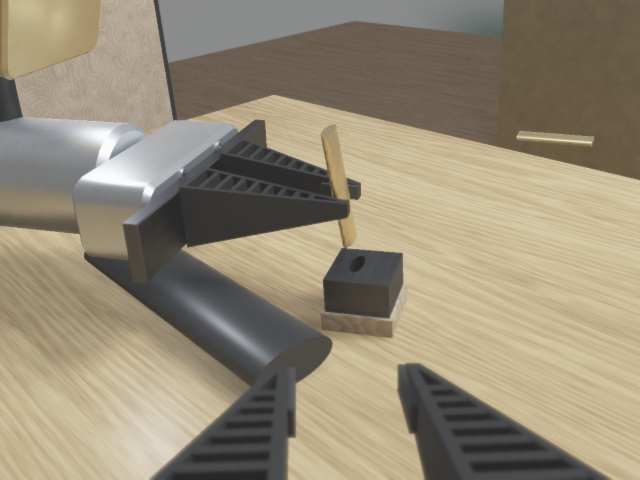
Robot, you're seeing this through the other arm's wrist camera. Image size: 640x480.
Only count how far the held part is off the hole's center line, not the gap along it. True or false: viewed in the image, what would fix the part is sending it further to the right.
True

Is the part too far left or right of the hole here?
left

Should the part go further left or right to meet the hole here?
right

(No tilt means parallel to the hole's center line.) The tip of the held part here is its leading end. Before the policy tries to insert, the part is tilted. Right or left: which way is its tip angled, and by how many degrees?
Right, 7 degrees

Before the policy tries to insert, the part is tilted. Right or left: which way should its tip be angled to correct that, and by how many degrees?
Left, 7 degrees

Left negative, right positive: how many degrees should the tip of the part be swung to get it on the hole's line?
-7°

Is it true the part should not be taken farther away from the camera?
Yes

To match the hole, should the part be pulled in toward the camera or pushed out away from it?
Pulled in
